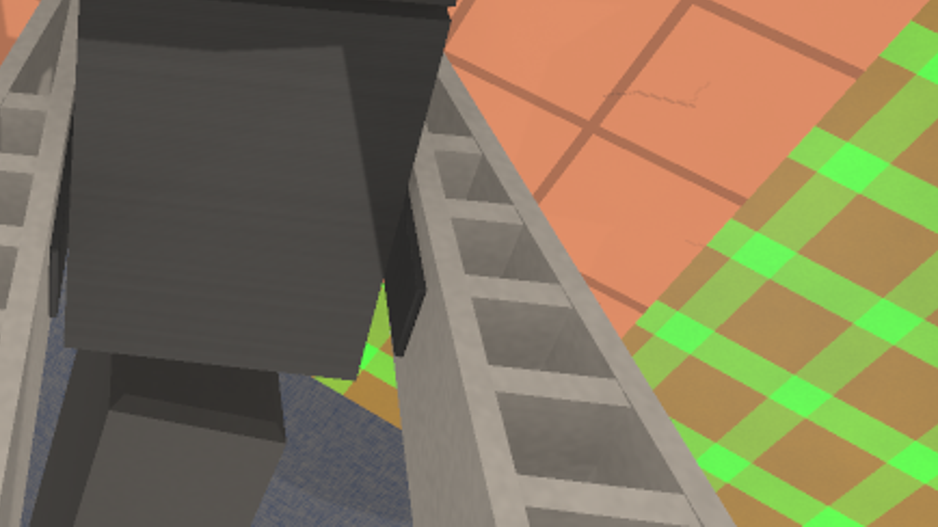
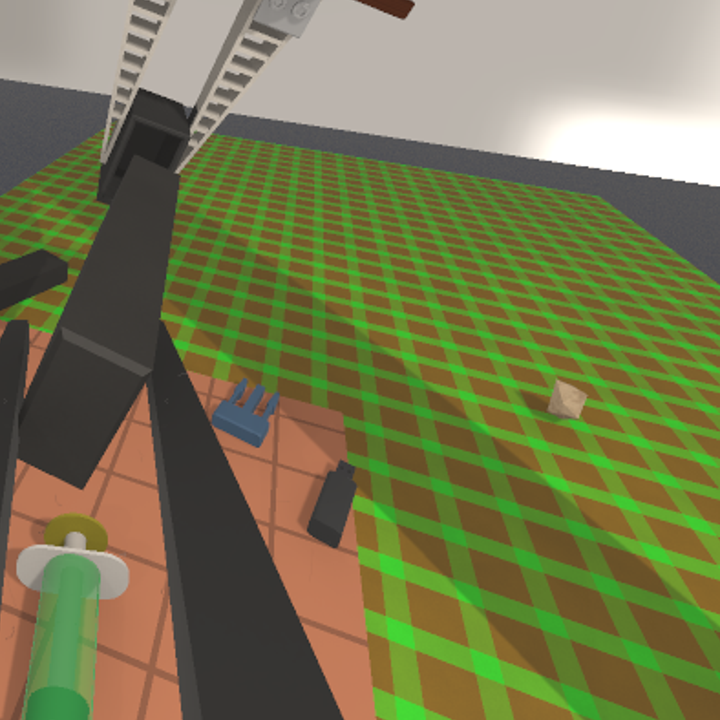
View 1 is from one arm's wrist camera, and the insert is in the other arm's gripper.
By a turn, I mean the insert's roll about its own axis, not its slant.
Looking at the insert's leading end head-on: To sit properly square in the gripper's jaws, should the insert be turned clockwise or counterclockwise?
clockwise
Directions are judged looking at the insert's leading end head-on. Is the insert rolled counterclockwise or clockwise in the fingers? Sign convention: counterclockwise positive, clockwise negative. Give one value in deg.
23
